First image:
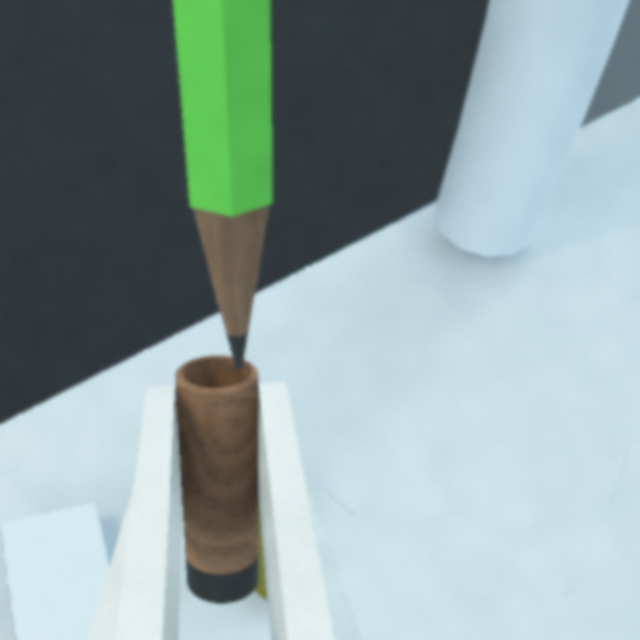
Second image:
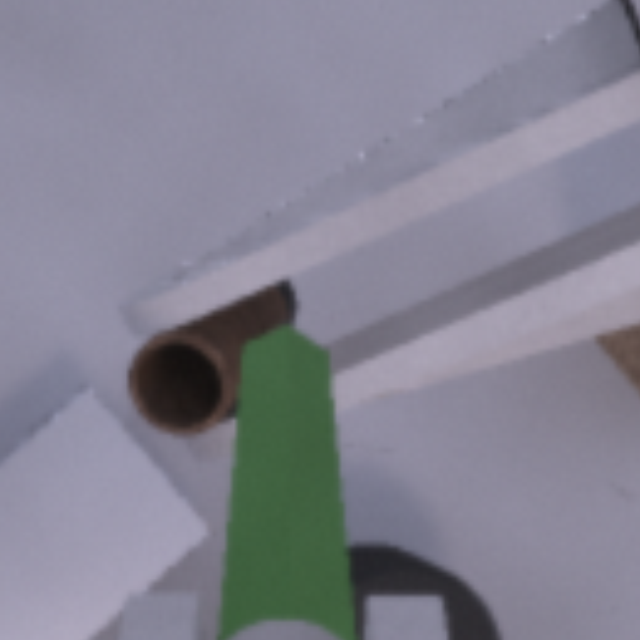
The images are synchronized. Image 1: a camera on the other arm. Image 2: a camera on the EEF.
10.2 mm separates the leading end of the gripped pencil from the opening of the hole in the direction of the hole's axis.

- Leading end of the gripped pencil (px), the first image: [238, 367]
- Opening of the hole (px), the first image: [216, 371]
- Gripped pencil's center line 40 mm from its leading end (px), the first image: [224, 70]
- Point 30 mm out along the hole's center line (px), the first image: [211, 188]
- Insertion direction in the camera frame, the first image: [0.00, 0.87, 0.49]
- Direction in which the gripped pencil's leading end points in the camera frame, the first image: [0.02, 0.75, 0.66]
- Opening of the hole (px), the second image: [179, 385]
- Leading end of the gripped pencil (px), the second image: [284, 327]
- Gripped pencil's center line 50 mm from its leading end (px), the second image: [284, 425]
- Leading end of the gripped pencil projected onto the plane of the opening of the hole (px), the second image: [300, 307]
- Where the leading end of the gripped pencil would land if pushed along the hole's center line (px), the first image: [239, 430]
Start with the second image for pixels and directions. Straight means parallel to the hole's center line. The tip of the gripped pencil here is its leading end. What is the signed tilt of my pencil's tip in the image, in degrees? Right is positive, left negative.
-11.3°
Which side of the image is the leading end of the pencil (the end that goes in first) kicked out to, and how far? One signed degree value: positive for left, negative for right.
11.3°
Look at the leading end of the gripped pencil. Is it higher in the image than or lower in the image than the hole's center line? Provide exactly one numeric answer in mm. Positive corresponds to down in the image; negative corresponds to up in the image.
-10.8
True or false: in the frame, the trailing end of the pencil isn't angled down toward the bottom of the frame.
True
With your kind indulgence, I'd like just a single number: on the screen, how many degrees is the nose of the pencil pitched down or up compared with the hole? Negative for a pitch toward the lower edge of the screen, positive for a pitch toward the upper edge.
-3.2°
